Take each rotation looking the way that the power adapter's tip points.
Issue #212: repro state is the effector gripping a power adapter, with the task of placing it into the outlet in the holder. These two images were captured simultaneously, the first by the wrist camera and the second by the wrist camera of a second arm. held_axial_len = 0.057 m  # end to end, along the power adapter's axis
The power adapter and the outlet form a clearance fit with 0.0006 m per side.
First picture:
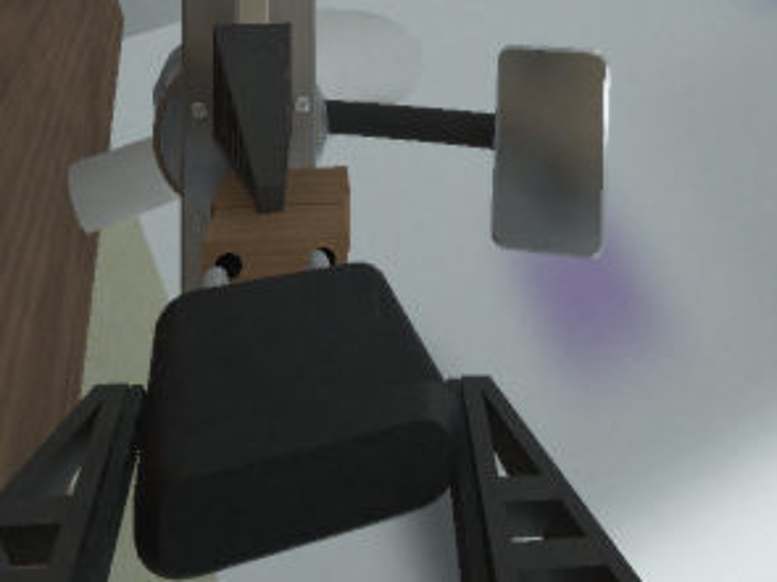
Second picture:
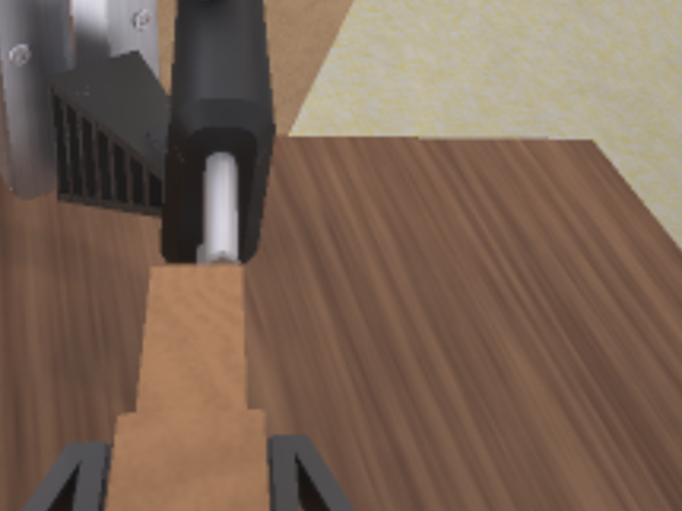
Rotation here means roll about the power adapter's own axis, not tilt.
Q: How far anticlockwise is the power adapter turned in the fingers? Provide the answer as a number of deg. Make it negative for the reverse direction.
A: 5
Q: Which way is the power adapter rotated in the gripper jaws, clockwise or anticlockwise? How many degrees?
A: anticlockwise, 5°
